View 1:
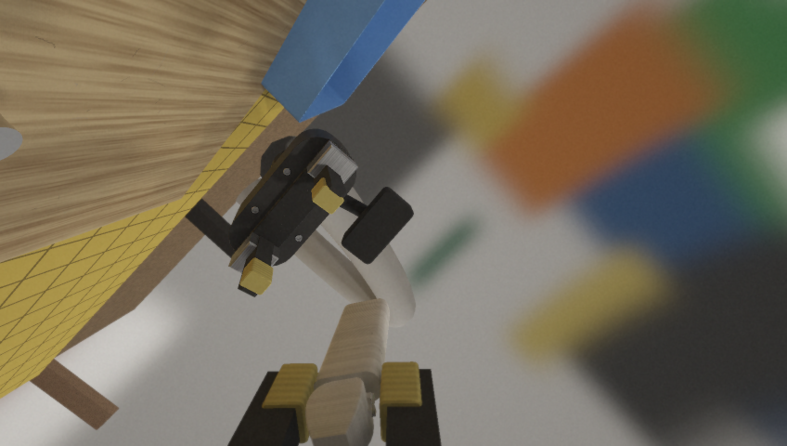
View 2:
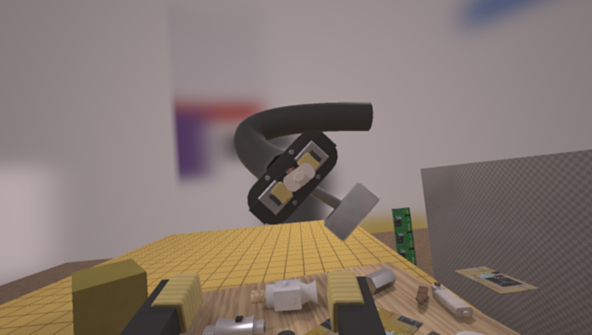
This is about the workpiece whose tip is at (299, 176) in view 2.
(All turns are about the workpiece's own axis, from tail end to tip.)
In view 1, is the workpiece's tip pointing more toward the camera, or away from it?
Away
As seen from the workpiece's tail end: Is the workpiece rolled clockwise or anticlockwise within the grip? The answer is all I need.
Anticlockwise
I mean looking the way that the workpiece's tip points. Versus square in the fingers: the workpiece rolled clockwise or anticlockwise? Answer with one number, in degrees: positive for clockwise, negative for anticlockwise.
-11
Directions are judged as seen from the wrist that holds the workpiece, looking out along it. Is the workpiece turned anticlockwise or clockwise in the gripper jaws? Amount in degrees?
11 degrees anticlockwise
